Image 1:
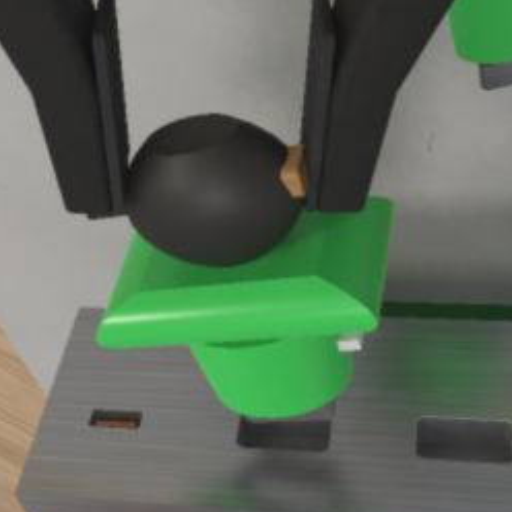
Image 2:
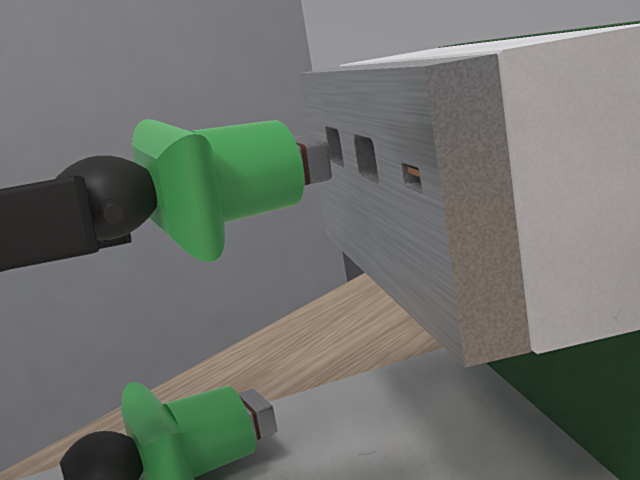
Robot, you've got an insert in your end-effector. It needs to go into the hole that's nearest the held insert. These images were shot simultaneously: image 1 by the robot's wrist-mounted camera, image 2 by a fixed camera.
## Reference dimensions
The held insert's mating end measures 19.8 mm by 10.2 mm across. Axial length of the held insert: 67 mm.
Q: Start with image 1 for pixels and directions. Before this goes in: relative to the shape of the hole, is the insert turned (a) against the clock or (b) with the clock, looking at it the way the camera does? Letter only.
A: b

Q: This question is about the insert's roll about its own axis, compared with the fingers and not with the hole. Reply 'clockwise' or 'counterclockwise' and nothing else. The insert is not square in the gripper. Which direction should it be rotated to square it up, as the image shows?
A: counterclockwise

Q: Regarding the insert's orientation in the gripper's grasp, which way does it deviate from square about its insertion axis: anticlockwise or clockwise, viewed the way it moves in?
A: Clockwise

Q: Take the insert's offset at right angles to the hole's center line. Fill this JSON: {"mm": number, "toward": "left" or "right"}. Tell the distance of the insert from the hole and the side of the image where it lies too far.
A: {"mm": 2.3, "toward": "right"}

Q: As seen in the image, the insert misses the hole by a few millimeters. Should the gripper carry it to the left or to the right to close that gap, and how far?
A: To the left, 2.3 mm

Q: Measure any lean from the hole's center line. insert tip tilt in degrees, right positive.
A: 11

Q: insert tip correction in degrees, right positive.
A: -11

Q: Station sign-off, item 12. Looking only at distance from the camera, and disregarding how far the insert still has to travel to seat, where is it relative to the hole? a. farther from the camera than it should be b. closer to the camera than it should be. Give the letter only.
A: b

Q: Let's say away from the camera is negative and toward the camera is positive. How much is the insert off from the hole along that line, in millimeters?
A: +3.1 mm
